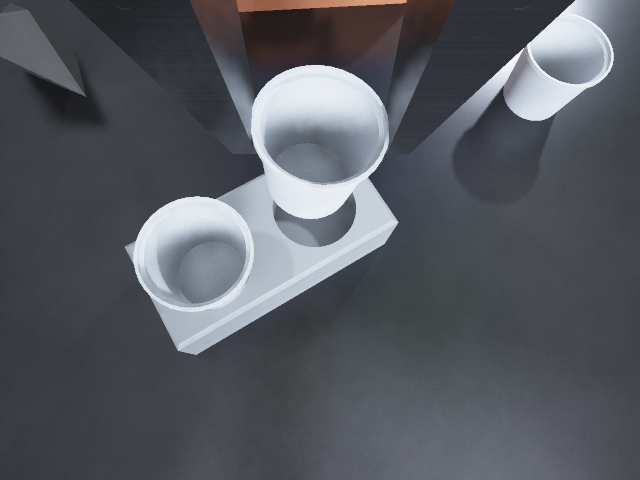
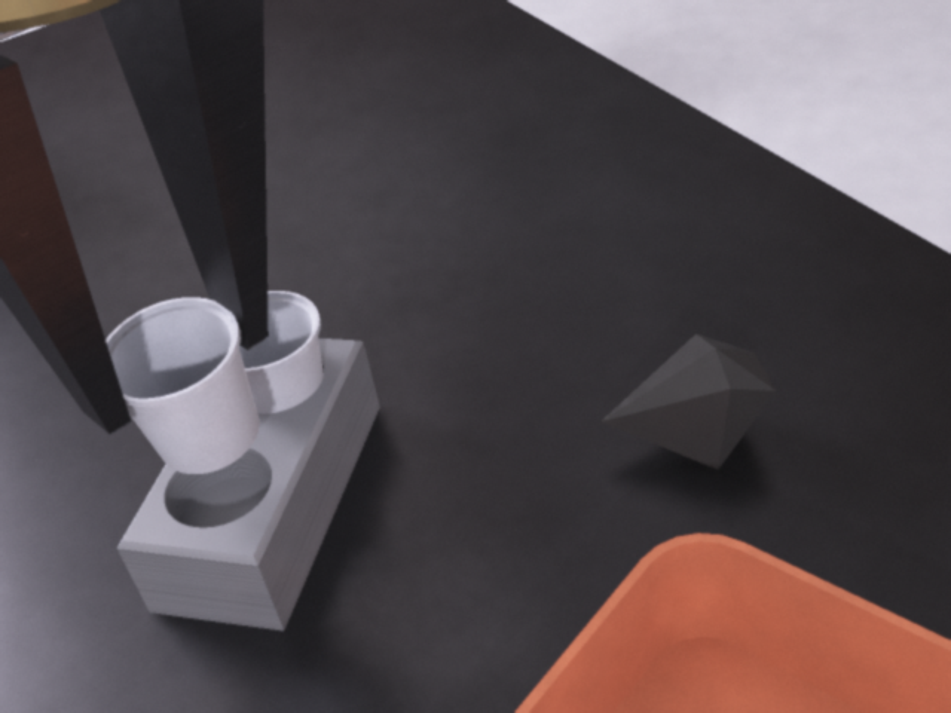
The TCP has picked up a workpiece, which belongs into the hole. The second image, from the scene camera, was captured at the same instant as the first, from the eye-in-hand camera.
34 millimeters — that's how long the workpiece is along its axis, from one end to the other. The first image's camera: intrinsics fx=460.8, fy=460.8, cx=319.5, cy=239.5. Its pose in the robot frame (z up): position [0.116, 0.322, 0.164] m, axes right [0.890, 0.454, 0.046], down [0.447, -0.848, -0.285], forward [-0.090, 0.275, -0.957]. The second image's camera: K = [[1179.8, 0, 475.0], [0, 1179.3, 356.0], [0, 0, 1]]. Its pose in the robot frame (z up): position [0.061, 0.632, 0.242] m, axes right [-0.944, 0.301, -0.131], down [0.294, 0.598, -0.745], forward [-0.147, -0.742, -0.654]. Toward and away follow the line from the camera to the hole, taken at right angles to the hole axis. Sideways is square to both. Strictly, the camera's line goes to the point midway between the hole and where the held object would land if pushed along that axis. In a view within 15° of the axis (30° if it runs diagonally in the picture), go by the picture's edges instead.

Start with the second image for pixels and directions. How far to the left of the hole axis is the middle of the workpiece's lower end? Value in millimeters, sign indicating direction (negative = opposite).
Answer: -3
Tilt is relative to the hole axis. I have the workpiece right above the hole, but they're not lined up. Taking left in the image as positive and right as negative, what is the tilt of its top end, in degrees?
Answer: 3°
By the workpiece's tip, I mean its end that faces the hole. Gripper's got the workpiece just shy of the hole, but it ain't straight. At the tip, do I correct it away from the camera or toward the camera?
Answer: Toward
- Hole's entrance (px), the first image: [314, 206]
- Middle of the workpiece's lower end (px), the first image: [309, 179]
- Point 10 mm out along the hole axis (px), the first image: [315, 196]
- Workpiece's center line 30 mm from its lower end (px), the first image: [319, 132]
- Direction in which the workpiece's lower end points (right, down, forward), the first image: [-0.12, 0.31, 0.94]
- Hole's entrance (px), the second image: [218, 485]
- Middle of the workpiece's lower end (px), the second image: [209, 434]
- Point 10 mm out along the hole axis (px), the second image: [208, 461]
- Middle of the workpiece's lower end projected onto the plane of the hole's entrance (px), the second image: [229, 483]
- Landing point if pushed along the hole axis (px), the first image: [307, 201]
